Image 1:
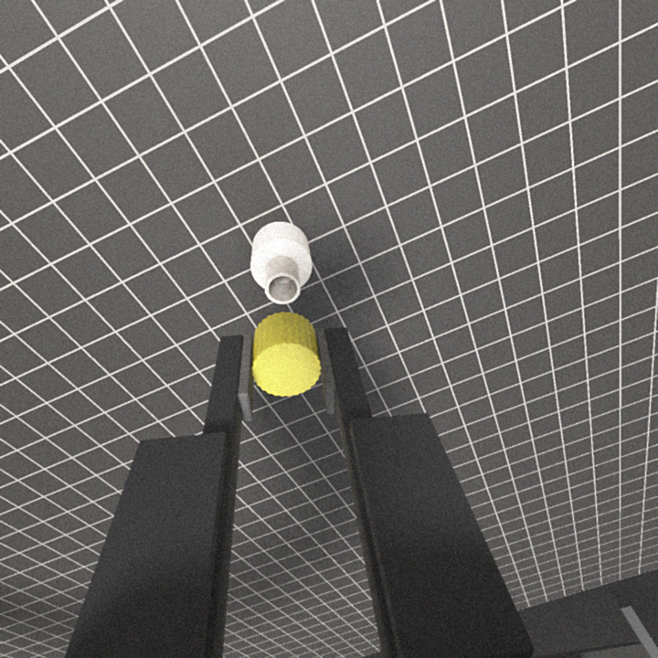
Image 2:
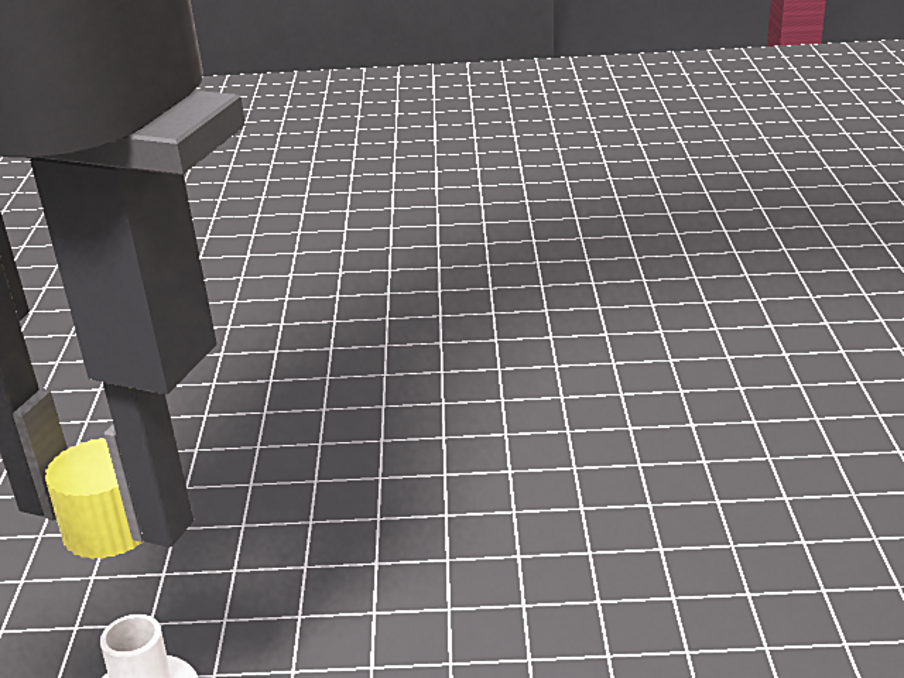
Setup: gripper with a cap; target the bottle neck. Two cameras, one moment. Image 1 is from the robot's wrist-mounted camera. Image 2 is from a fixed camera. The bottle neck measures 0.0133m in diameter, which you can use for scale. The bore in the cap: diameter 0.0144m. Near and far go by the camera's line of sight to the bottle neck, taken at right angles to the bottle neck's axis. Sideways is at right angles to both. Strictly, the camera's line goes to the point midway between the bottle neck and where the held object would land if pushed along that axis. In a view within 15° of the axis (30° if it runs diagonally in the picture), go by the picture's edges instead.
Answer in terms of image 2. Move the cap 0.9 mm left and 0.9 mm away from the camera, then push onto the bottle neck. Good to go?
Not yet. That move goes the wrong way. Shift the cap 0.9 mm left and 0.9 mm towards the camera. Then slide it straight on.
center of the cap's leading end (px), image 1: (285, 338)
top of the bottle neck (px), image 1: (282, 289)
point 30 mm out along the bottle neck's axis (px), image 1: (285, 336)
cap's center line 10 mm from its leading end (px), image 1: (286, 357)
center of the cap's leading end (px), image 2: (109, 527)
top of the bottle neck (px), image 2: (130, 634)
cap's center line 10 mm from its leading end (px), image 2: (100, 490)
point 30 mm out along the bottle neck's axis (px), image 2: (105, 528)
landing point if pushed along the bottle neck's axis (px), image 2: (133, 630)
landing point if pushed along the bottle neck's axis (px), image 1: (282, 292)

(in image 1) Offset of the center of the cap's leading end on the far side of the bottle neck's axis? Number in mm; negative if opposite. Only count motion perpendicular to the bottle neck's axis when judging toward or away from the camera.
+1.3

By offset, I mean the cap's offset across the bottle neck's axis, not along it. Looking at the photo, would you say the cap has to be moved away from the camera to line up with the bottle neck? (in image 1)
No
